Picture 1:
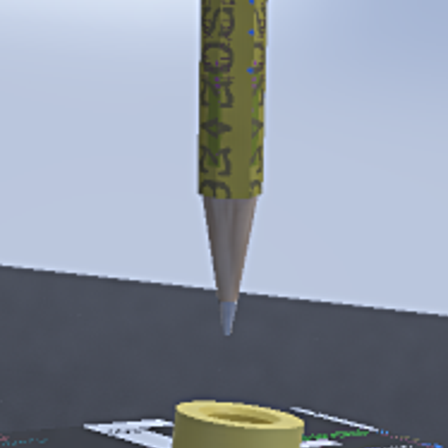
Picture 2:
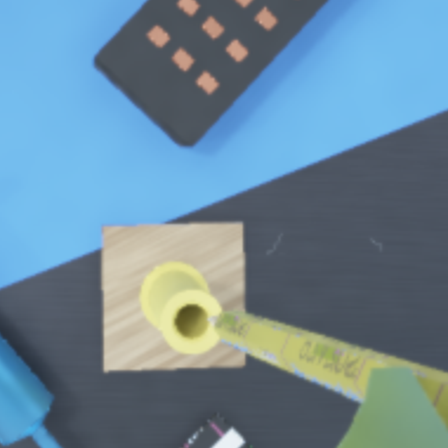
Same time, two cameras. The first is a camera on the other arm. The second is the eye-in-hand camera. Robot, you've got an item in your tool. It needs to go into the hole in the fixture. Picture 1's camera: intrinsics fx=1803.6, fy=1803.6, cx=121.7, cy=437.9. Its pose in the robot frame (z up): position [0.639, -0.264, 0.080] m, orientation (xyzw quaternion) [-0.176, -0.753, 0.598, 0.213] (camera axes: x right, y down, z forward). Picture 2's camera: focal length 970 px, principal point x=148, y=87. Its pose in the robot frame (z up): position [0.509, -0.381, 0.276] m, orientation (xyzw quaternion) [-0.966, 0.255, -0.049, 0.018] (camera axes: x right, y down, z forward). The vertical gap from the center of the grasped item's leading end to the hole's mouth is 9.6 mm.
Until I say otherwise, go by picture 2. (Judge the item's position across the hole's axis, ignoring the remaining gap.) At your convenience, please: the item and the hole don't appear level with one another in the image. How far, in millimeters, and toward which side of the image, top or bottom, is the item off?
Toward the top, 2 mm
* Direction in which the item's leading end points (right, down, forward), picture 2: [-0.19, 0.14, 0.97]
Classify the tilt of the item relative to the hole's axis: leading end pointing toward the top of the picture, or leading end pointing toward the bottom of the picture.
Down
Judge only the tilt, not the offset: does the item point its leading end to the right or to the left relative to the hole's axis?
Left
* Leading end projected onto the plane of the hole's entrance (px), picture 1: x=216, y=415
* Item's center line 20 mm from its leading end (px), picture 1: x=230, y=160
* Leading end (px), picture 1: x=226, y=334
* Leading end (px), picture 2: x=210, y=319
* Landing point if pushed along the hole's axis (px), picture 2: x=204, y=312
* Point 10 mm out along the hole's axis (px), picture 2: x=198, y=329
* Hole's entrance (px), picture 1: x=239, y=414
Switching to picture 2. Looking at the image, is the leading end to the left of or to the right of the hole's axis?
Right
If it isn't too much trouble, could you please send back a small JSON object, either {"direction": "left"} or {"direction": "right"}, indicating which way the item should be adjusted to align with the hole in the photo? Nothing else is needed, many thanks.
{"direction": "left"}
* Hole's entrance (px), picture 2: x=192, y=321
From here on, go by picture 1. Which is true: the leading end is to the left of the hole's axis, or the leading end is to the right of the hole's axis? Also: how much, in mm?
Left, 3 mm
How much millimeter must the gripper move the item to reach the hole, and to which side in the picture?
3 mm to the right
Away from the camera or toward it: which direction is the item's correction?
Away from the camera.
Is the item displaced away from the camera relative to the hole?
No
